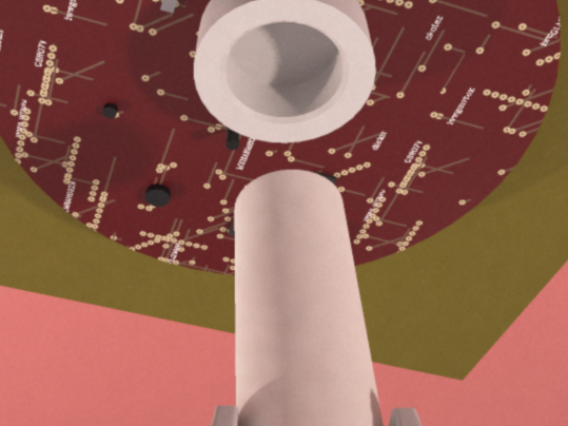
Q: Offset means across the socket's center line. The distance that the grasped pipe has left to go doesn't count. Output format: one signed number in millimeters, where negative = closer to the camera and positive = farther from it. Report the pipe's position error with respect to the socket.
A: 18.7

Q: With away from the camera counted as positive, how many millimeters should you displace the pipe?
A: -18.7 mm

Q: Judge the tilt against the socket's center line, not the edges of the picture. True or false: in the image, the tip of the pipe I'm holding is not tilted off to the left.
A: False

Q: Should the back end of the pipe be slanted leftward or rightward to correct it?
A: It should be slanted leftward.
